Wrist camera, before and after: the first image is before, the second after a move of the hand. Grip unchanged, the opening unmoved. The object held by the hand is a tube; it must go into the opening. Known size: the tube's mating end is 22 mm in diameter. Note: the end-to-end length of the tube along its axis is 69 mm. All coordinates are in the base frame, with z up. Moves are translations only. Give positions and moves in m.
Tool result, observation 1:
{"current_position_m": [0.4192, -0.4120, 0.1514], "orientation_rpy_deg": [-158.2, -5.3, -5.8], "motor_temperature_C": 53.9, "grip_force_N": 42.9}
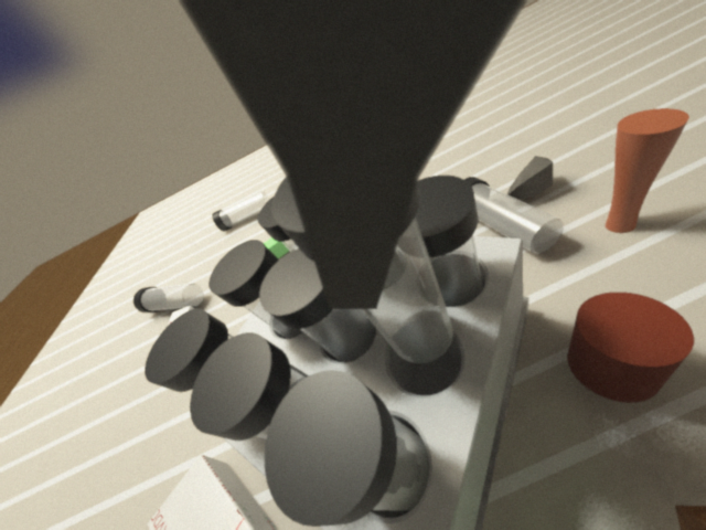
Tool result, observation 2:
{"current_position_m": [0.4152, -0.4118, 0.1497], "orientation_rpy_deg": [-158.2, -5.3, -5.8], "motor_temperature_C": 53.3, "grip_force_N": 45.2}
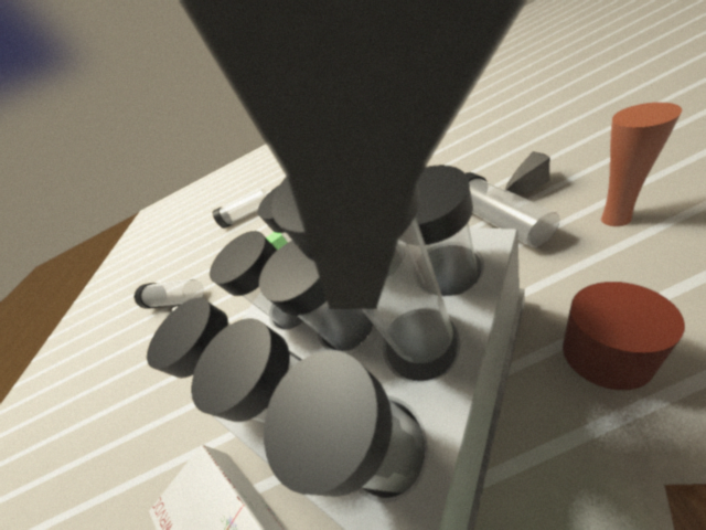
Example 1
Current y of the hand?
-0.4118
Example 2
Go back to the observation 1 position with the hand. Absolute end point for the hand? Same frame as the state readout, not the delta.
[0.4192, -0.4120, 0.1514]
